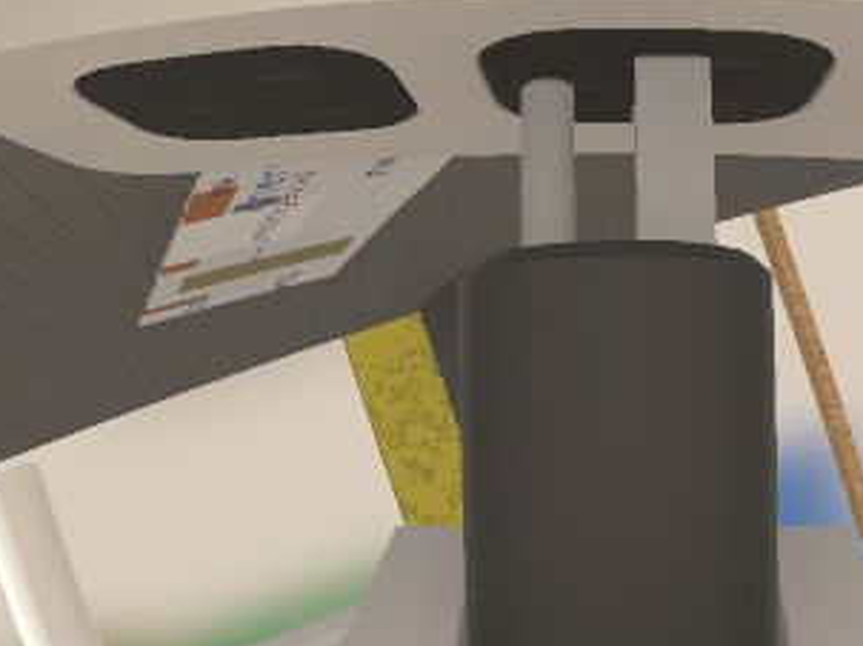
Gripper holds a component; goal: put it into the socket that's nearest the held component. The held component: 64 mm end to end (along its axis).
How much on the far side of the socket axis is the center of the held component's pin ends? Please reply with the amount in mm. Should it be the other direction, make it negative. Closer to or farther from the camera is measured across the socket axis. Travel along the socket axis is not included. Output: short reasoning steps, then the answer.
Tip at (612, 83), socket at (654, 83)
Gap along the axis ≈ 0.6 mm
Pushed straight in, it lands at (612, 77)
Its miss has a component of 6.4 px closer to the camera
Scale that way ≈ 3.29 px/mm
Offset = 6.4 / 3.29 = 1.9 mm
Answer: -1.9

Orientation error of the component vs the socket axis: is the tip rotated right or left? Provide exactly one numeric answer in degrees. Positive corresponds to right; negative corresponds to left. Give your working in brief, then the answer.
Tip at (612, 83)
50 mm back along its center line: (622, 637)
If it were straight, that would be at (612, 632)
The difference has a component of 10.9 px right
At about 11.15 px/mm, that's 10.9 / 11.15 = 1.0 mm
Its back end leans asin(1.0 / 50) = 1° that way, so its tip points left
Answer: -1

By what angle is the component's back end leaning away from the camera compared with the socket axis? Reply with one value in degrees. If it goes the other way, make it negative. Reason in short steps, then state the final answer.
If it were straight, the component would be seen about 72° from end-on
It's seen about 70° from end-on
Its back end leans 72 - 70 = 2° closer to the camera, so its tip points farther from the camera
Answer: -2
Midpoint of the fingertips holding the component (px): (622, 578)
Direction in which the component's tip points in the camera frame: [-0.02, -1.00, -0.03]
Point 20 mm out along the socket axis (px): (655, 294)
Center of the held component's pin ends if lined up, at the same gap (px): (654, 89)
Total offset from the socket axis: 4.4 mm
